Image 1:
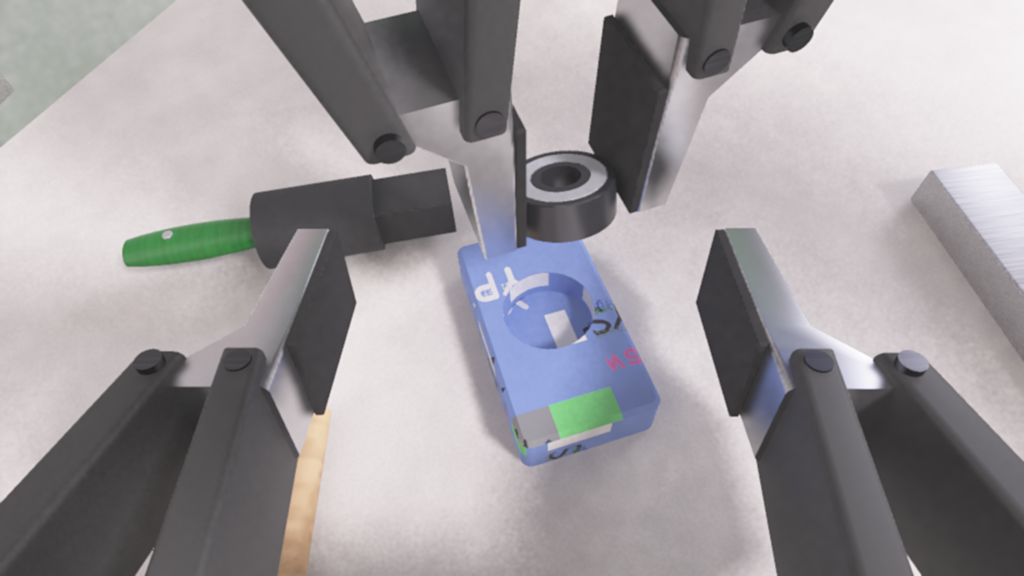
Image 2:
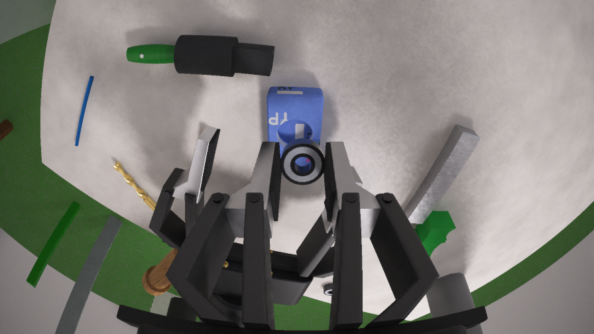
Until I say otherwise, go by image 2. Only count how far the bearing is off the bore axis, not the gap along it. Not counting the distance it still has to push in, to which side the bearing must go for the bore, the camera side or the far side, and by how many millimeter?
To the far side, 4.1 mm.
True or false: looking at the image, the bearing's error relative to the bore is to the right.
True
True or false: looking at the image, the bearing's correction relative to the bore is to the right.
False
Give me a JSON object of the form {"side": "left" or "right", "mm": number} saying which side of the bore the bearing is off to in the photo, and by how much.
{"side": "right", "mm": 4.8}
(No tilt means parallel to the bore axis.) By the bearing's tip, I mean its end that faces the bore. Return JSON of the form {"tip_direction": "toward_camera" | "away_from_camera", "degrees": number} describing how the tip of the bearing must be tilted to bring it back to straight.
{"tip_direction": "toward_camera", "degrees": 15}
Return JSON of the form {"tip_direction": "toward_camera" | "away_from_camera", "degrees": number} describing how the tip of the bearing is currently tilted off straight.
{"tip_direction": "away_from_camera", "degrees": 15}
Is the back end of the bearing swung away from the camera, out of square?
No
